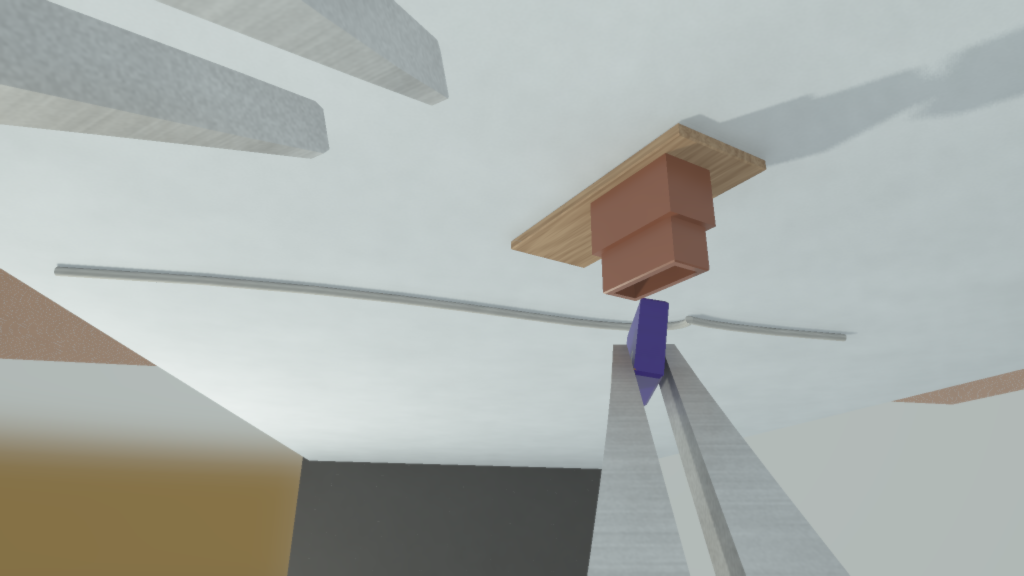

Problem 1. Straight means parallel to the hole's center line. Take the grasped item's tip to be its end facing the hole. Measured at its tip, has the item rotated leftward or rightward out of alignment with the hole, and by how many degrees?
Rightward, 8°
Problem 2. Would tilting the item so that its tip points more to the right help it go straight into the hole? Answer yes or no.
no
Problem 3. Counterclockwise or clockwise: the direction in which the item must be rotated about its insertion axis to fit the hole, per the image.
clockwise
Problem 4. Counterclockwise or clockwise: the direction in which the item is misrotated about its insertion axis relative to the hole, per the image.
counterclockwise
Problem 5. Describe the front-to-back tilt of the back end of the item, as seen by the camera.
Leaning toward the camera
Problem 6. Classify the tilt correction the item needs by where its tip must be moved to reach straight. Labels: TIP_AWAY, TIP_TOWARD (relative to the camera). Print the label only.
TIP_TOWARD
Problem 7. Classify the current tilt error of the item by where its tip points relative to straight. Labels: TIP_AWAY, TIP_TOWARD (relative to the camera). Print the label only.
TIP_AWAY
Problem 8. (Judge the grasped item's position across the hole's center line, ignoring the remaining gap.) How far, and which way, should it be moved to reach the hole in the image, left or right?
2.4 mm right
